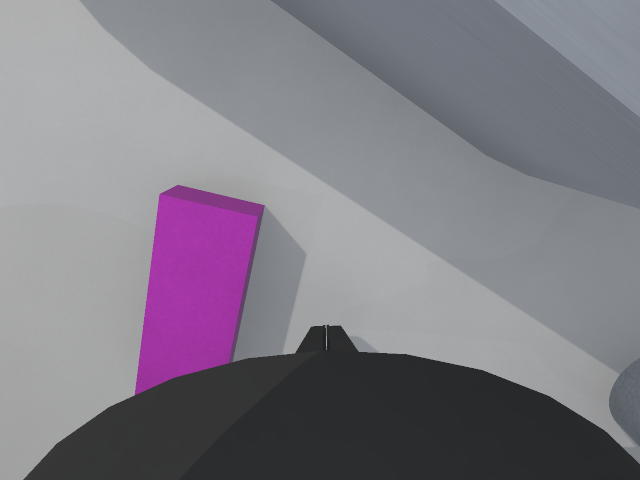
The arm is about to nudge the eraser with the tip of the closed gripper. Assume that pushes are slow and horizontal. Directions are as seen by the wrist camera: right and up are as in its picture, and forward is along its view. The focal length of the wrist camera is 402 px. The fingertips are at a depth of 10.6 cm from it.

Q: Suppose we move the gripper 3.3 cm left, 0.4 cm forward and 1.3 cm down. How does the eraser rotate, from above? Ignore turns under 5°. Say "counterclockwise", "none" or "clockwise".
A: clockwise

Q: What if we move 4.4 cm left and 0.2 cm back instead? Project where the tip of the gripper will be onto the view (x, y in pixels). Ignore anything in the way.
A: (154, 334)

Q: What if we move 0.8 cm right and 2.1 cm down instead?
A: (356, 414)

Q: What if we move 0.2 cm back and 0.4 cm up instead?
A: (326, 319)
